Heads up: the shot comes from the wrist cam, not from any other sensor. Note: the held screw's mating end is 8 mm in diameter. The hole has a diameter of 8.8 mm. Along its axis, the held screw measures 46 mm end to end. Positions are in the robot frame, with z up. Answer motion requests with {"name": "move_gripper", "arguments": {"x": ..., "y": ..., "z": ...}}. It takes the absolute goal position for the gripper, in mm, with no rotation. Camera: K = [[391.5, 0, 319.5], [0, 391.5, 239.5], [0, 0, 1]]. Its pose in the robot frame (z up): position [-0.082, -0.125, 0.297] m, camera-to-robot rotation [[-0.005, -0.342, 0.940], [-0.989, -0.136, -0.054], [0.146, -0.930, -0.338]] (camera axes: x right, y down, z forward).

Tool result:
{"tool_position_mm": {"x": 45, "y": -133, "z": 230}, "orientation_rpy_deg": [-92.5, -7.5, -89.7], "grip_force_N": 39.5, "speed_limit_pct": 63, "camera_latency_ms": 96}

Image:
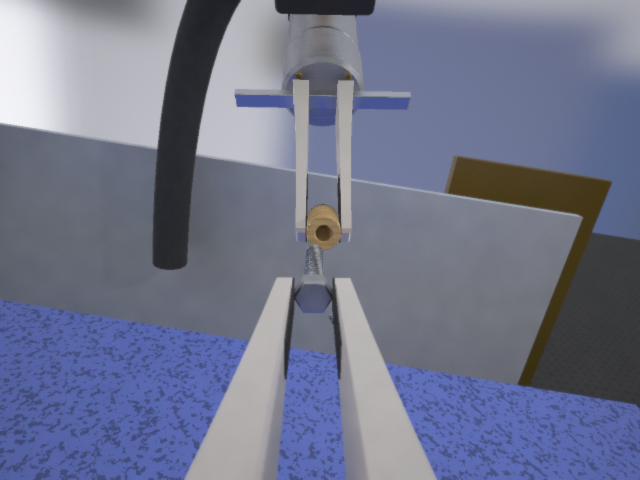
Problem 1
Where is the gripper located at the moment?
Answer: {"x": 45, "y": -133, "z": 230}
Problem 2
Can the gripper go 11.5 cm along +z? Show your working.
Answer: Now at {"x": 45, "y": -133, "z": 230}
Move by {"x": 0, "y": 0, "z": 115}
x: 45 + 0 = 45
y: -133 + 0 = -133
z: 230 + 115 = 345
So: {"name": "move_gripper", "arguments": {"x": 45, "y": -133, "z": 345}}
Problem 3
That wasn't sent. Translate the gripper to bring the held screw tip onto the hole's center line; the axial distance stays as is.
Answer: {"name": "move_gripper", "arguments": {"x": 45, "y": -138, "z": 232}}
